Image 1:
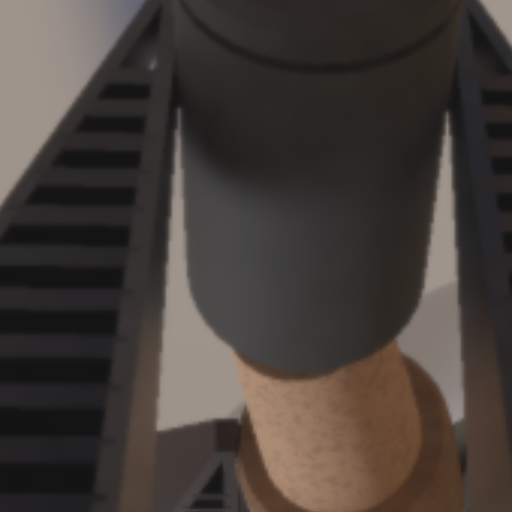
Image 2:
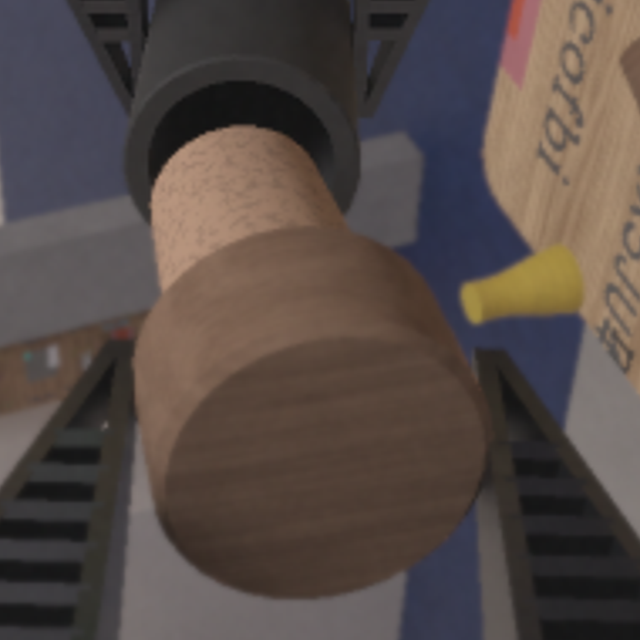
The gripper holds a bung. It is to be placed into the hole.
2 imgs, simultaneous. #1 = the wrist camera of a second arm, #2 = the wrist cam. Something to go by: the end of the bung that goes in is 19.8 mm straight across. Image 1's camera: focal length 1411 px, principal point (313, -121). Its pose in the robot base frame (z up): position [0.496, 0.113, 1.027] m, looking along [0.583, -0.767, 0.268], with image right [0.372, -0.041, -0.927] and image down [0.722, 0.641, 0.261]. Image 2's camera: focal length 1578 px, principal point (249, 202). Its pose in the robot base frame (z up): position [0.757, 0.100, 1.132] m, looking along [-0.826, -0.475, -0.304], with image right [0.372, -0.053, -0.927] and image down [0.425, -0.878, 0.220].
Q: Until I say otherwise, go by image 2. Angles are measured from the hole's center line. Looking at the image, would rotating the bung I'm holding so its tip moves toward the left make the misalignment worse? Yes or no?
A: Yes
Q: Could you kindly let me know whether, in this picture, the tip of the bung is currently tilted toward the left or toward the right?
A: The tip is tilted toward the left.
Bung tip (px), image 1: (302, 307)
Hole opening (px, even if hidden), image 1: (306, 265)
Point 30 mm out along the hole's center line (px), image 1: (299, 410)
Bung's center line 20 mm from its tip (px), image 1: (330, 400)
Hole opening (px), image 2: (241, 166)
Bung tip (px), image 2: (237, 204)
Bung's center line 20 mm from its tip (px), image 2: (271, 307)
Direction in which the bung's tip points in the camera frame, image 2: [-0.16, -0.47, 0.87]
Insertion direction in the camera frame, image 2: [0.03, -0.48, 0.88]
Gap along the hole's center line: 8.3 mm
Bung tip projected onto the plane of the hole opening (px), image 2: (240, 167)
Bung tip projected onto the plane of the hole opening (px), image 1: (304, 263)
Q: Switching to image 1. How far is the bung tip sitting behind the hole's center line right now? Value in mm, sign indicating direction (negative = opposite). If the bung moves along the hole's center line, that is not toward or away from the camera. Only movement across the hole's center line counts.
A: 0.2
